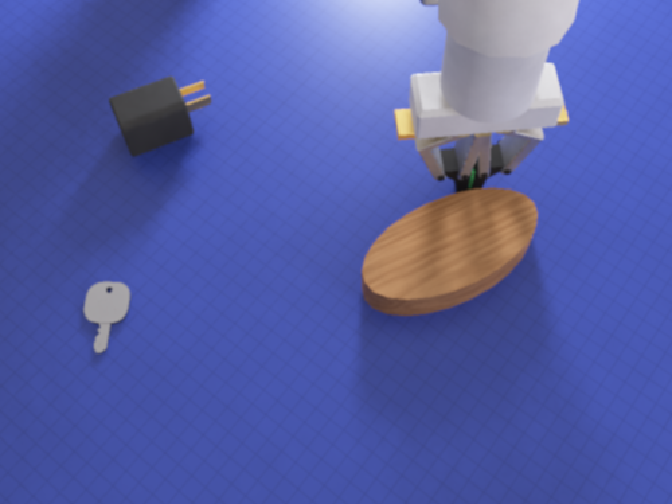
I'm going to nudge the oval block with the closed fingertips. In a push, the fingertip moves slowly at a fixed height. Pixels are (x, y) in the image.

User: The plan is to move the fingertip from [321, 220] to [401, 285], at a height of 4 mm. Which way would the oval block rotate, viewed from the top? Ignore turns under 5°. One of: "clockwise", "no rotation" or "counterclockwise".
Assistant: counterclockwise

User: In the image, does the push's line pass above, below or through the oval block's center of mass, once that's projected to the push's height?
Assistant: Below it

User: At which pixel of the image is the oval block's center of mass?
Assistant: [449, 250]

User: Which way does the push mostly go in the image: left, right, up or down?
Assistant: right
